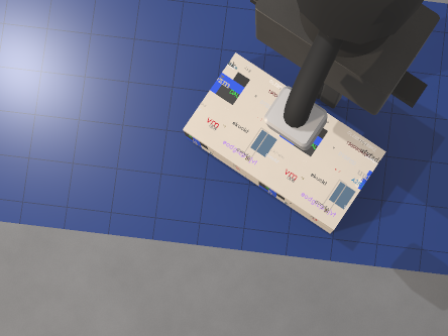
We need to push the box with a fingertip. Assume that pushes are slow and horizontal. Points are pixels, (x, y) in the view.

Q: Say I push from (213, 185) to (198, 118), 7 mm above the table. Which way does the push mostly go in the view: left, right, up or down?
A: up

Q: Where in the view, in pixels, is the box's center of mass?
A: (283, 144)

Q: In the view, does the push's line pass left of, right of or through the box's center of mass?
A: Left of it

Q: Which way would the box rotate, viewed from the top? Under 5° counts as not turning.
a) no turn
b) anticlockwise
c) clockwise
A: c
